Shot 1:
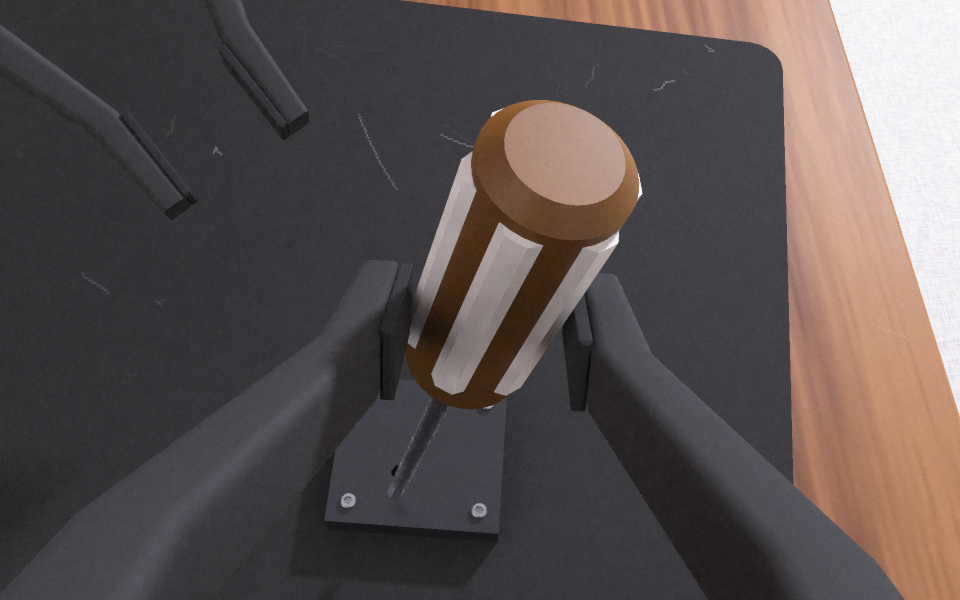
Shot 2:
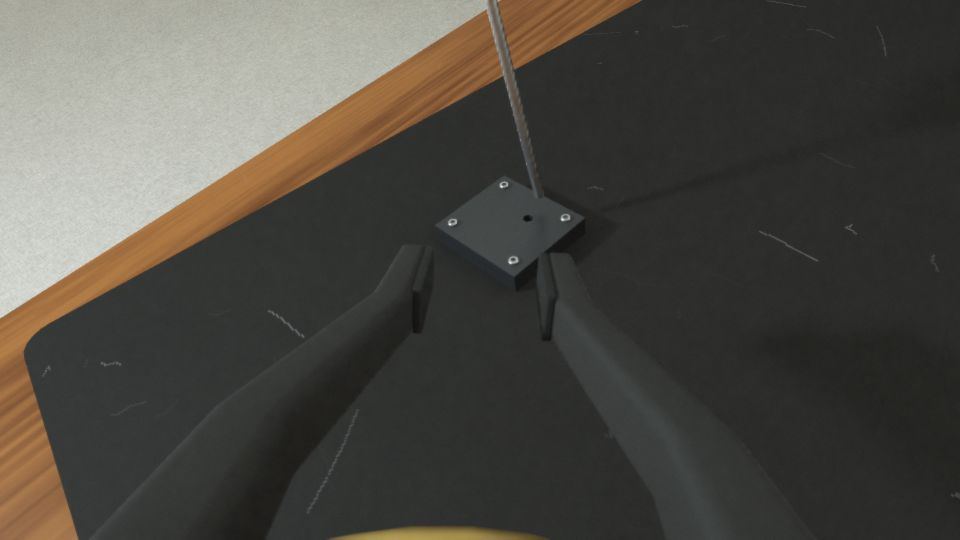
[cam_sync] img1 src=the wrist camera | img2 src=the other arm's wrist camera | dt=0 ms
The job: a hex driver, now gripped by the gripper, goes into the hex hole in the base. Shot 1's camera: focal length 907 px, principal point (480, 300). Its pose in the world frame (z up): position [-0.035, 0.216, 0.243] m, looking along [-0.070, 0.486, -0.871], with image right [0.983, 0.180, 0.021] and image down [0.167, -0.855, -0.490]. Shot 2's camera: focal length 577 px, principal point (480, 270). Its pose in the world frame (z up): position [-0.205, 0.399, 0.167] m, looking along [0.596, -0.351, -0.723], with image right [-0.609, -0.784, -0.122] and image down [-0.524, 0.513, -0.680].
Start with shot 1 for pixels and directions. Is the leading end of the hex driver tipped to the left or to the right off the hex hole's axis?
left

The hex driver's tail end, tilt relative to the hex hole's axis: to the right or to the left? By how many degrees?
right, 12°

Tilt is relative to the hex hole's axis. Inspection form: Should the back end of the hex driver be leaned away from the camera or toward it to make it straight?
The back end should be leaned 3° away from the camera.

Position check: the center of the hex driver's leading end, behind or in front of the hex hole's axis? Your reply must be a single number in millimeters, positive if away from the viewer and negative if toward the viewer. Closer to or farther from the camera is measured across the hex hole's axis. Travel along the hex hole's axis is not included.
-7.4

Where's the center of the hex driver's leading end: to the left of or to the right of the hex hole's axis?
left

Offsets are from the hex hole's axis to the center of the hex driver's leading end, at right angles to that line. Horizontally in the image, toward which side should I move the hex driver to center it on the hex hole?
The right.
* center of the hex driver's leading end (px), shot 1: (394, 493)
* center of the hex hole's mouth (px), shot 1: (399, 472)
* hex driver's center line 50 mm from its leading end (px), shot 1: (429, 423)
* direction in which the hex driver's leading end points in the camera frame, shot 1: [-0.23, 0.47, 0.85]
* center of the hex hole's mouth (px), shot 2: (527, 218)
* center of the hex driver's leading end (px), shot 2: (539, 196)
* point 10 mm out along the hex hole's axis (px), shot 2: (526, 199)
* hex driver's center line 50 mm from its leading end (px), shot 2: (510, 78)
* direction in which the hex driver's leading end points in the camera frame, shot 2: [0.27, 0.76, 0.60]
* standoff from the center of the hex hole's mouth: 6.3 mm
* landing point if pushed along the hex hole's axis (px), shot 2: (540, 208)
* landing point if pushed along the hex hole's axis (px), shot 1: (396, 500)

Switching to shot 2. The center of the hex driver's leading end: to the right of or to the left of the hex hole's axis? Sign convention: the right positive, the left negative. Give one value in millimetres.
5.4

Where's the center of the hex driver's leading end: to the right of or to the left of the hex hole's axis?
right
